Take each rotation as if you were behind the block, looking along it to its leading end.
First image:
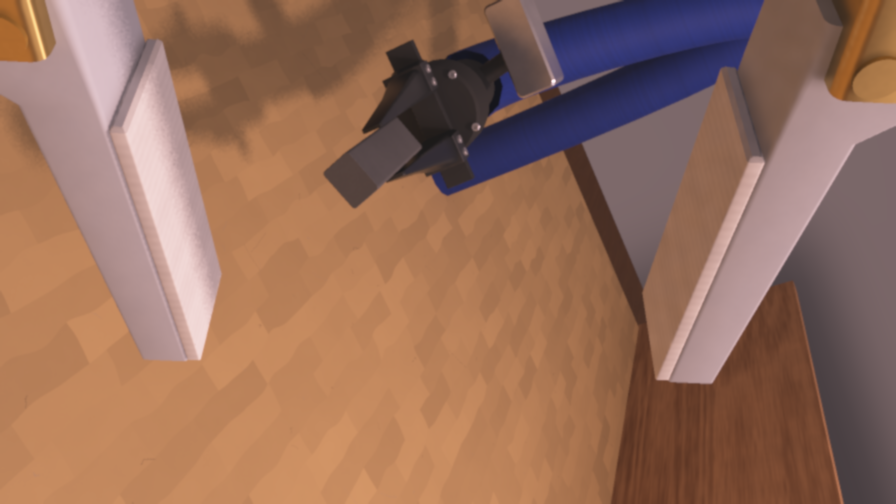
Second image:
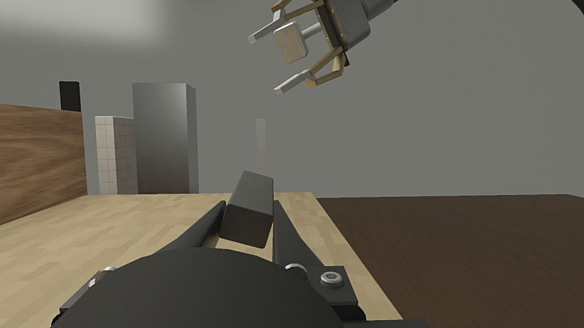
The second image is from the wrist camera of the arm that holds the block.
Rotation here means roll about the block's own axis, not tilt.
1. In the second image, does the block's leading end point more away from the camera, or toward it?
Away
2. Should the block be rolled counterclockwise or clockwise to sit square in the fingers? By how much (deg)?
17 degrees counterclockwise
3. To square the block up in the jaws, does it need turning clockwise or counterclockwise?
Counterclockwise
